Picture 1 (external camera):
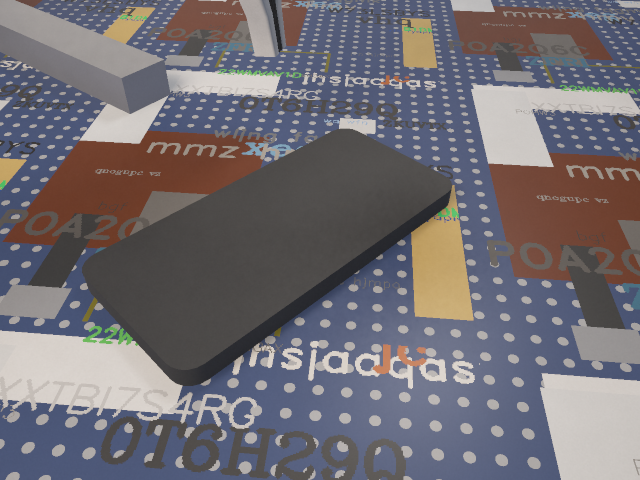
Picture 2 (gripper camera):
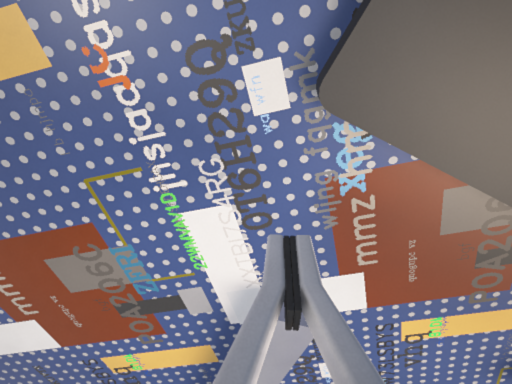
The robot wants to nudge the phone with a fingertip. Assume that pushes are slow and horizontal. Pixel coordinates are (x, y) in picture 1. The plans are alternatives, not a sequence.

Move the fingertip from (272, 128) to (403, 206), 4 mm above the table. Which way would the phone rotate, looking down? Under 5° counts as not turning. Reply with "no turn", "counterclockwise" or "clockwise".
clockwise

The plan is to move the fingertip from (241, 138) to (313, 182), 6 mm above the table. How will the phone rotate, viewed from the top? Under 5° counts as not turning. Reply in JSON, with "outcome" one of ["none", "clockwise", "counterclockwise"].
{"outcome": "clockwise"}

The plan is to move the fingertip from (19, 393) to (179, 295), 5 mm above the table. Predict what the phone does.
It slides along with almost no turn.
